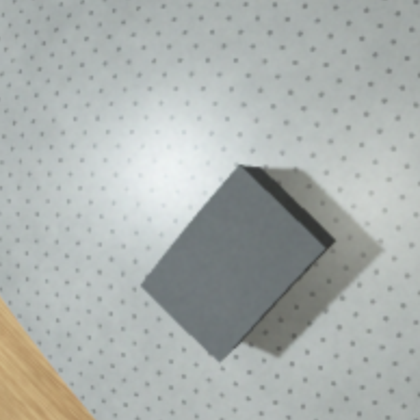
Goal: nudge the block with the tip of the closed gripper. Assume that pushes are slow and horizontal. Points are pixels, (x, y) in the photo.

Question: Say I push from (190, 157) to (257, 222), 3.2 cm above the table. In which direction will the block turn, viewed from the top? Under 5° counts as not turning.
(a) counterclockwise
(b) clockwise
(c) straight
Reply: b
